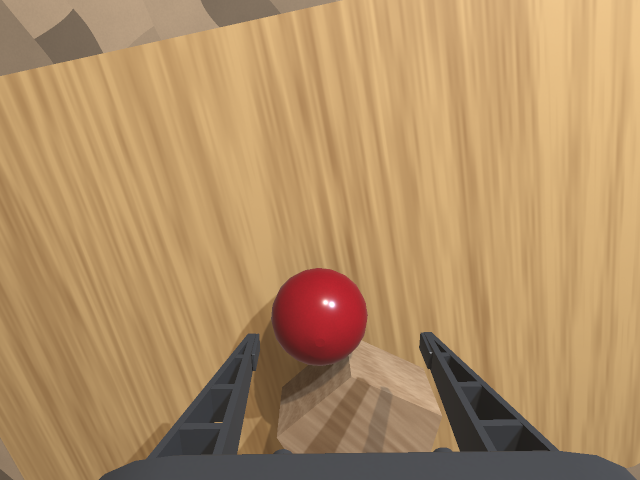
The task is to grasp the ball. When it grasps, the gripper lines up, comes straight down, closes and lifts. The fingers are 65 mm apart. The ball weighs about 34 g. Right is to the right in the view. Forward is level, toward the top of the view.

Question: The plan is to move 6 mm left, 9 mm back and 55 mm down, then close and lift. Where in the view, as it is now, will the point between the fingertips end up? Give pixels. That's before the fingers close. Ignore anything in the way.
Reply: (322, 298)

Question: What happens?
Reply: It's held firmly, and lifts cleanly.
